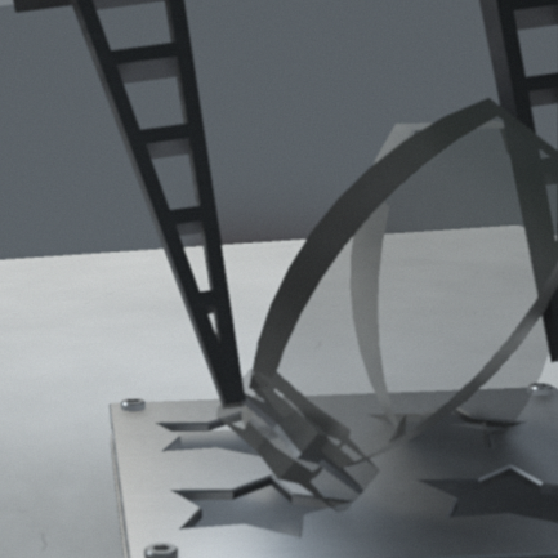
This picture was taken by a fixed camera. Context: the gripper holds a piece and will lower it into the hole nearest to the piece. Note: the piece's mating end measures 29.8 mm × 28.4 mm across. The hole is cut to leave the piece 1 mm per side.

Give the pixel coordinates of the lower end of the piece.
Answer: [277, 458]

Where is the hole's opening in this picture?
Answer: [254, 505]

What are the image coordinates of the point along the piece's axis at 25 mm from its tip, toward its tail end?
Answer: [366, 353]

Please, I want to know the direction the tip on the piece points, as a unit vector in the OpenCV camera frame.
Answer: [-0.61, 0.75, 0.23]

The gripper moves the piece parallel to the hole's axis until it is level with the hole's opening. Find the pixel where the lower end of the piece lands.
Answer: [277, 503]

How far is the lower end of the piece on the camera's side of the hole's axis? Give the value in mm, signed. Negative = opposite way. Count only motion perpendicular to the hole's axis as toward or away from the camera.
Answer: -1.1

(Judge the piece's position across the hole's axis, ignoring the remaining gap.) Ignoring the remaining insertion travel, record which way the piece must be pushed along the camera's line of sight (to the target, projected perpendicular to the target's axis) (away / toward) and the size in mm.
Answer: Toward, 1.1 mm

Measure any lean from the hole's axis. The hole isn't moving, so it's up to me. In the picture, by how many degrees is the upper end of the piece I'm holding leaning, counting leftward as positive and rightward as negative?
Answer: -39.0°

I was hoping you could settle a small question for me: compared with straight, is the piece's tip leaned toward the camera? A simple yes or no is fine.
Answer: Yes

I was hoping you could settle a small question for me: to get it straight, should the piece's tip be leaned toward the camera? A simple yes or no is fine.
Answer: No

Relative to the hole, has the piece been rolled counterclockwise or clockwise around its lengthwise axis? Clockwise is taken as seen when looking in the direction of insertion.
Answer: Clockwise

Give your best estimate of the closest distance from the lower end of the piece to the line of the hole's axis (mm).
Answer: 4.3
